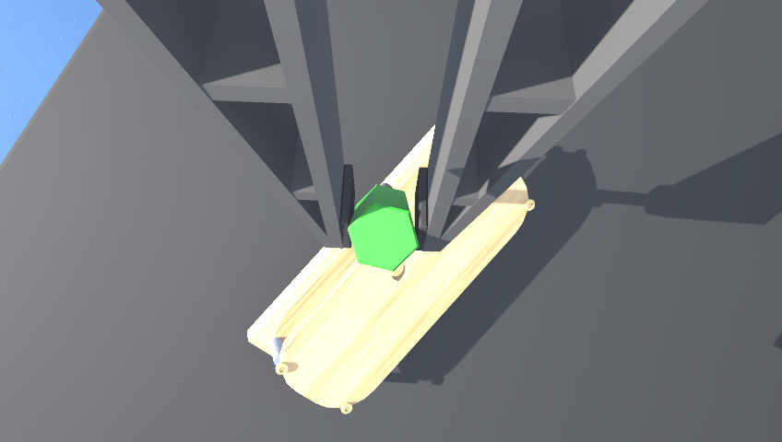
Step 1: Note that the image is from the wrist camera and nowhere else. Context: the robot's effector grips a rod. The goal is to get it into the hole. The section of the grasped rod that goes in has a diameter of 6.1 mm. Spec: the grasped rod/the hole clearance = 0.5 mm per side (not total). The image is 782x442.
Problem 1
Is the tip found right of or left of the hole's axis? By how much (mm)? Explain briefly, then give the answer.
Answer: Tip at (385, 191), hole at (399, 272)
Gap along the axis ≈ 2.4 mm
Pushed straight in, it lands at (382, 189)
Its miss has a component of 16.8 px left
Scale that way ≈ 2.39 px/mm
Offset = 16.8 / 2.39 = 7.0 mm
Answer: 7.0 mm left
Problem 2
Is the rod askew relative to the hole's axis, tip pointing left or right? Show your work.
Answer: Tip at (385, 191)
50 mm back along its center line: (384, 216)
If it were straight, that would be at (445, 232)
The difference has a component of 57.0 px left
At about 3.35 px/mm, that's 57.0 / 3.35 = 17.0 mm
Its back end leans asin(17.0 / 50) = 20° that way, so its tip points right
Answer: Right
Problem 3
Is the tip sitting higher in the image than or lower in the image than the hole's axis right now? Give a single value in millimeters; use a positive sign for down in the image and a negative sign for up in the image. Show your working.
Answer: Tip at (385, 191), hole at (399, 272)
Gap along the axis ≈ 2.4 mm
Pushed straight in, it lands at (382, 189)
Its miss has a component of 84.9 px up in the image
Scale that way ≈ 2.39 px/mm
Offset = 84.9 / 2.39 = 35.5 mm
Answer: -35.5
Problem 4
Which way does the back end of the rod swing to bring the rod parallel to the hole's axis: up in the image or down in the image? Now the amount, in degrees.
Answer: 6 deg down
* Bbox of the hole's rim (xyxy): [391, 264, 407, 280]
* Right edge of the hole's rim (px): (407, 271)
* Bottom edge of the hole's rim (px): (399, 280)
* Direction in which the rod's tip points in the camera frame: [-0.01, -0.20, 0.98]
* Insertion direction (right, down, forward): [-0.35, -0.29, 0.89]
